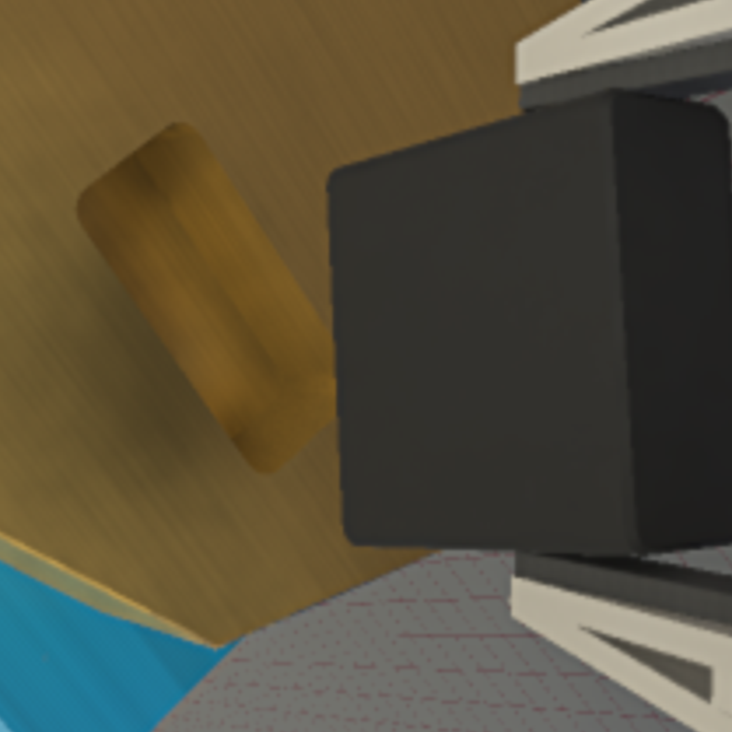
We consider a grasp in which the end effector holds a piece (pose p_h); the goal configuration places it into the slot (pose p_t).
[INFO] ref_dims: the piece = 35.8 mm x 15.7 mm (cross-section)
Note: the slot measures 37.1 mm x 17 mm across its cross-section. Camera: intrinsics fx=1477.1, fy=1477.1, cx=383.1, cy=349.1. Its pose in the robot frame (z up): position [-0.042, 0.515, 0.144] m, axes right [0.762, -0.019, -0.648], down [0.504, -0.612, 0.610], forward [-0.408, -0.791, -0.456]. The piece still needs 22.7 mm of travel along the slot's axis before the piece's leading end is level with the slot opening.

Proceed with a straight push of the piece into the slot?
No. Tilt the piece's tail end 4.0° toward the bottom of the picture and 4.7° nearer to the camera, pivoting on its leading end. Turn it 37.6° anticlockwise, as seen from its tail end. Move the piece 6.2 mm toward the top of the picture and 5.9 mm nearer to the camera. Then guide it straight in.
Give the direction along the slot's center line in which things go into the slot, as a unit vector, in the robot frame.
[-0.77, -0.64, 0.00]
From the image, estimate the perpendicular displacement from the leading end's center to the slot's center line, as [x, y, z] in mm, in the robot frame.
[-5.4, 6.5, 1.3]
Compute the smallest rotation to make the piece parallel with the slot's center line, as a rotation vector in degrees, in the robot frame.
[4, -5, -1]
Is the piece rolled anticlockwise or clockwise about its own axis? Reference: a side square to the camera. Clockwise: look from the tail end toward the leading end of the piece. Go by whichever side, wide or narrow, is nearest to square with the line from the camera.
clockwise
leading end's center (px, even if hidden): x=394, y=355
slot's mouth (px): x=225, y=301
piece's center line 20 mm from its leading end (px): x=543, y=337
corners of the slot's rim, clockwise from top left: x=65, y=203, x=185, y=112, x=365, y=388, x=262, y=485
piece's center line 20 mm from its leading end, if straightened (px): x=529, y=354
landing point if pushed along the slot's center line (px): x=275, y=356
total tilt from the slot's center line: 6.2°
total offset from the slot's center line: 8.5 mm
